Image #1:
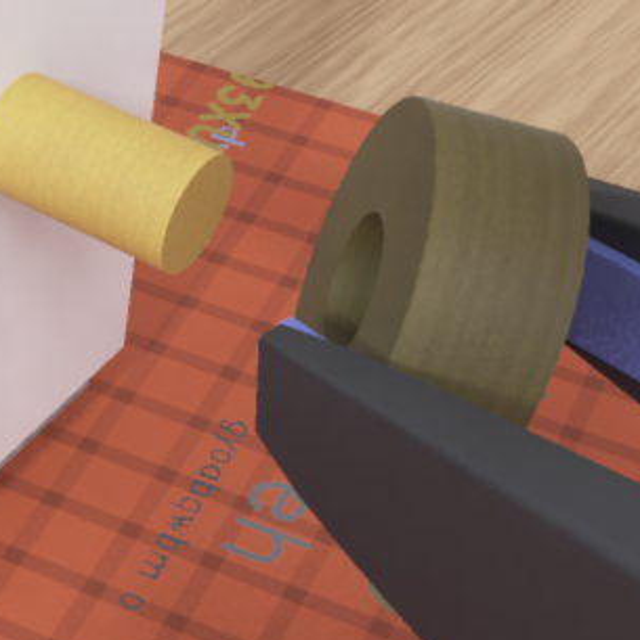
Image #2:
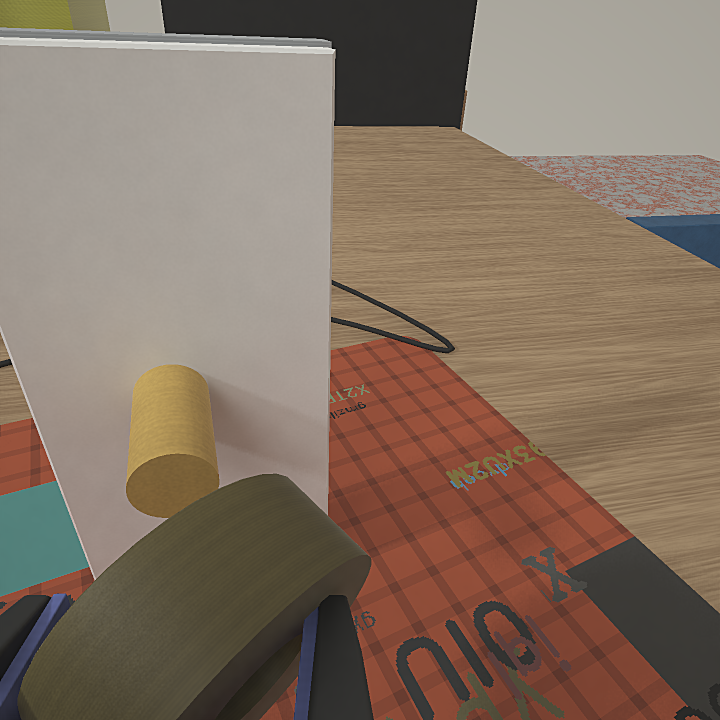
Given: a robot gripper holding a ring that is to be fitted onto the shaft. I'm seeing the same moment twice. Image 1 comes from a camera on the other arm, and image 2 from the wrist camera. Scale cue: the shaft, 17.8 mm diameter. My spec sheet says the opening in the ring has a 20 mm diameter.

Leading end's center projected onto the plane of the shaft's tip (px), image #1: [200, 216]
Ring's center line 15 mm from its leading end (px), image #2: [239, 663]
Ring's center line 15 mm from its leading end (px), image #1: [459, 312]
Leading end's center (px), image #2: [182, 592]
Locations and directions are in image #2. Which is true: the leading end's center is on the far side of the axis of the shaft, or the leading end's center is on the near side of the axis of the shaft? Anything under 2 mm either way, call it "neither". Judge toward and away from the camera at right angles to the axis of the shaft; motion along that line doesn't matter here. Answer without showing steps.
neither
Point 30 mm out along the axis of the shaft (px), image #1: [391, 303]
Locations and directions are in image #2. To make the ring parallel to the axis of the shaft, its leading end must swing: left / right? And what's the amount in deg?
Right, 32 deg
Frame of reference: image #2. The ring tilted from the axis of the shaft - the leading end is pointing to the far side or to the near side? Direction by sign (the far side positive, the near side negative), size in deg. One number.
-10
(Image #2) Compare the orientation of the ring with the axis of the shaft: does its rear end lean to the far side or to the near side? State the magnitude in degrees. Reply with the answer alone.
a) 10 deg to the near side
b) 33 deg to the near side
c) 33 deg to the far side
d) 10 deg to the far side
d
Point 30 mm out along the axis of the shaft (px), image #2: [177, 626]
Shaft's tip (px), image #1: [197, 215]
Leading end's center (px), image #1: [352, 285]
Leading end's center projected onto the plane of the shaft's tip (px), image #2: [179, 488]
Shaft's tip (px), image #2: [173, 487]
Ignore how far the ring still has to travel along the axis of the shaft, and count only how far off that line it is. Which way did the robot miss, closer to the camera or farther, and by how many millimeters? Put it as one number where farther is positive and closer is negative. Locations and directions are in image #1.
+1 mm
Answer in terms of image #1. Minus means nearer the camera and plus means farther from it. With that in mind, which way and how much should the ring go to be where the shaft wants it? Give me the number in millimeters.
-1 mm
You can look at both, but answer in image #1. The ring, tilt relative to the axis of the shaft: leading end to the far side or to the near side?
Near side
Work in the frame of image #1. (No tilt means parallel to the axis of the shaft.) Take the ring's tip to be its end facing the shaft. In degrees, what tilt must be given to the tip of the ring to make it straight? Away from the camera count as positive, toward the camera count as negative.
+32°
